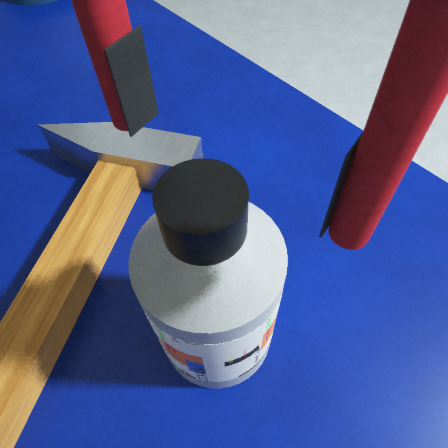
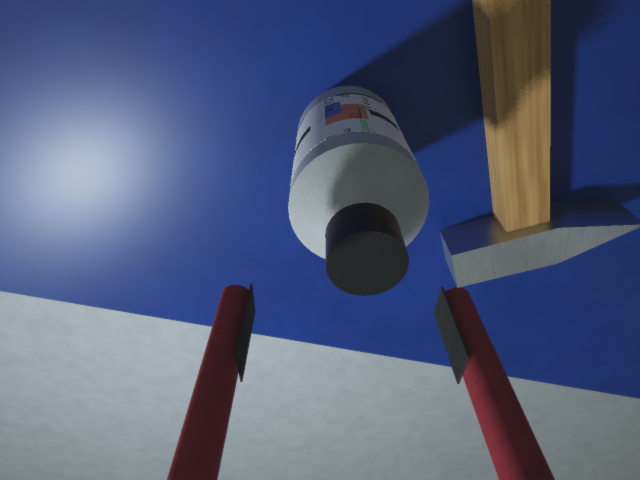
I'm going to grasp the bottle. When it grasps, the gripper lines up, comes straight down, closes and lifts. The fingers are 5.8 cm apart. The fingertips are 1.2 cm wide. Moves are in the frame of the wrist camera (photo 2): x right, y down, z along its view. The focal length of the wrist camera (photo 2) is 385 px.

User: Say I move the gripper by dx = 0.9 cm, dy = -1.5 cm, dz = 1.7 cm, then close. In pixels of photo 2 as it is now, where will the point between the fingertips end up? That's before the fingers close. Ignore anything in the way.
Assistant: [366, 249]

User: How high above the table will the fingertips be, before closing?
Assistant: 11.0 cm

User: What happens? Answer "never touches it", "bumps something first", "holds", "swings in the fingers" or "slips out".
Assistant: holds

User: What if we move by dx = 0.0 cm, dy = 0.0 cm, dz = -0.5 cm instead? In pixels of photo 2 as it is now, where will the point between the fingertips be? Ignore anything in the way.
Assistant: [346, 301]

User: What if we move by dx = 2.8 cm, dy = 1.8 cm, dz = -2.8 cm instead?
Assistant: [468, 391]

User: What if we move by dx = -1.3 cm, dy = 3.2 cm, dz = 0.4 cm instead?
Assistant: [305, 396]

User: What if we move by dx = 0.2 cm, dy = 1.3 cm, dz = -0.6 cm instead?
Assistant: [353, 344]

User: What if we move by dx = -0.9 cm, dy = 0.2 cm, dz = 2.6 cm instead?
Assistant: [318, 294]

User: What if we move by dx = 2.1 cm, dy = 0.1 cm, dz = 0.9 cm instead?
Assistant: [406, 296]

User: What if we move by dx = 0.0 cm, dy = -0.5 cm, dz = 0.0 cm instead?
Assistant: [345, 282]
